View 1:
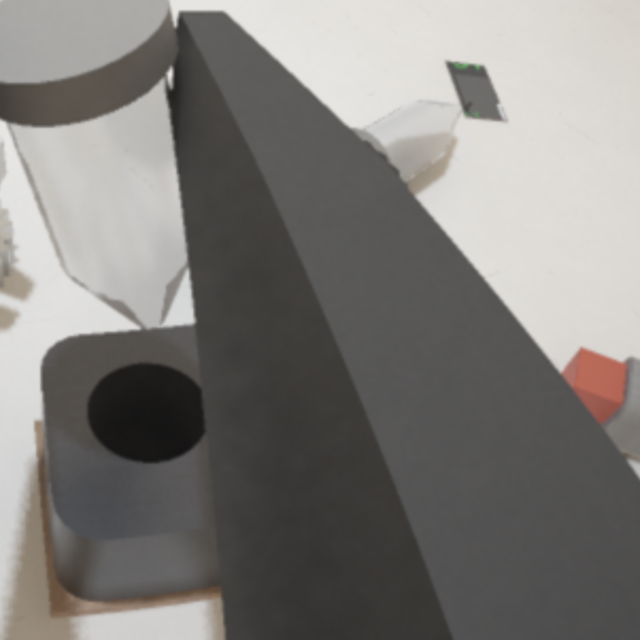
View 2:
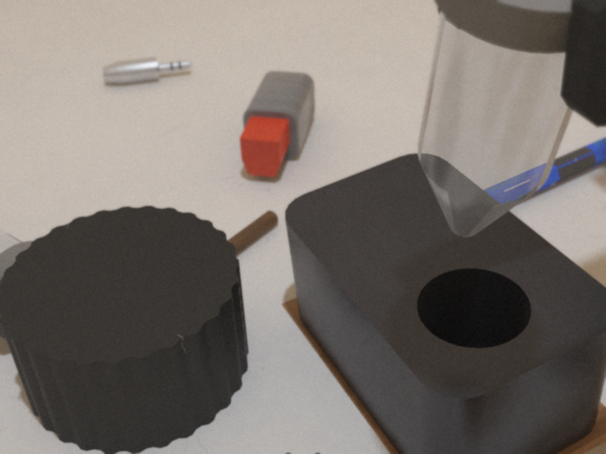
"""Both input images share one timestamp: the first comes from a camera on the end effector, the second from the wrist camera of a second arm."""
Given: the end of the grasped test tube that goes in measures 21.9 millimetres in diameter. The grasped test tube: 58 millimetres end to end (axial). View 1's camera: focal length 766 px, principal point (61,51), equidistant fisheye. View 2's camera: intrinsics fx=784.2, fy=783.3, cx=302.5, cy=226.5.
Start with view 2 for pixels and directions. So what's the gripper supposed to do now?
Swing the grasped test tube's rear end 8° left and 12° to the far side, pivoting on its tip. Shift the grasped test tube 2.4 mm right and 3.1 mm to the far side. Then guide it straight in.
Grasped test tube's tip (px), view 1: (150,316)
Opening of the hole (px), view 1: (148,411)
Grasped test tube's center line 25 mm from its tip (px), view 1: (120,213)
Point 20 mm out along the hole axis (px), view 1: (158,348)
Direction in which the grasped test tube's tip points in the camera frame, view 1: [0.25, 0.83, 0.50]
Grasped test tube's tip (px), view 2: (464,225)
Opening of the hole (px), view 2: (473,306)
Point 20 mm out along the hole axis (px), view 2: (477,232)
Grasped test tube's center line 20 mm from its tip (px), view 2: (484,151)
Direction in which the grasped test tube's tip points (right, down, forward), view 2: [0.00, 0.60, 0.80]
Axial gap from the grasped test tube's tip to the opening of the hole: 24.1 mm
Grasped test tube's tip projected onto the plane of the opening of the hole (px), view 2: (460,316)
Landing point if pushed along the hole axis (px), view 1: (140,395)
